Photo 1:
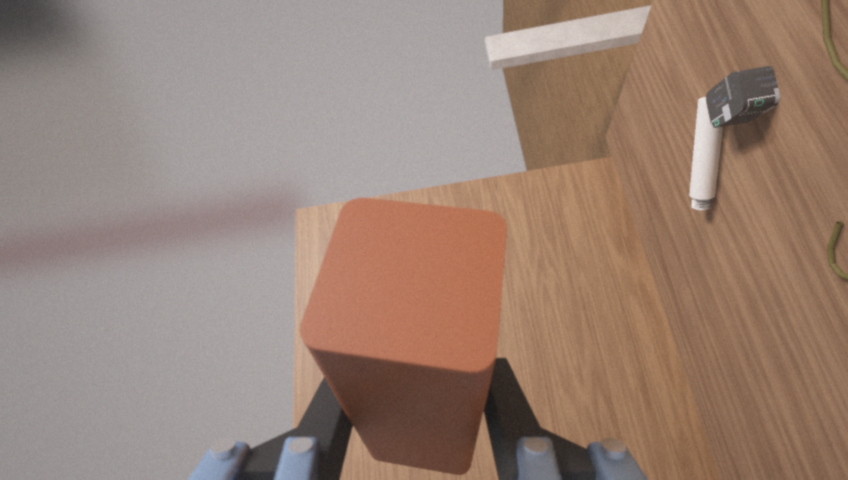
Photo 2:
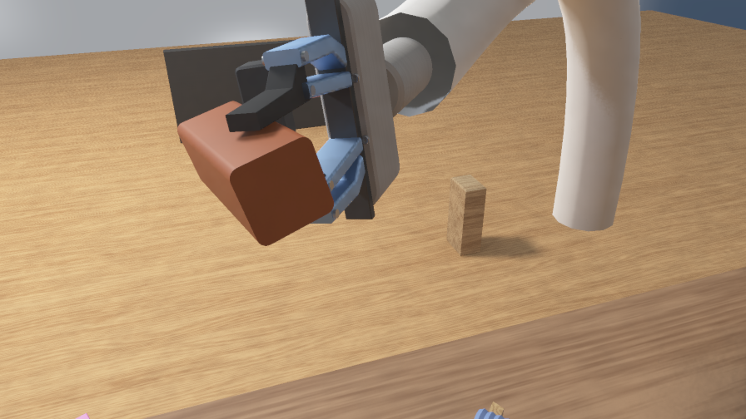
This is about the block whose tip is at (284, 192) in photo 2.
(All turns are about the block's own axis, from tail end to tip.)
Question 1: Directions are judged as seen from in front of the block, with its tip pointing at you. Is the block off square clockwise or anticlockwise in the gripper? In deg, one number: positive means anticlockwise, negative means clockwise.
+10
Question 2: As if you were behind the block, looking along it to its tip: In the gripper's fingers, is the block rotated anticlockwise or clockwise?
clockwise
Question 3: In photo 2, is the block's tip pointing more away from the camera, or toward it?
toward
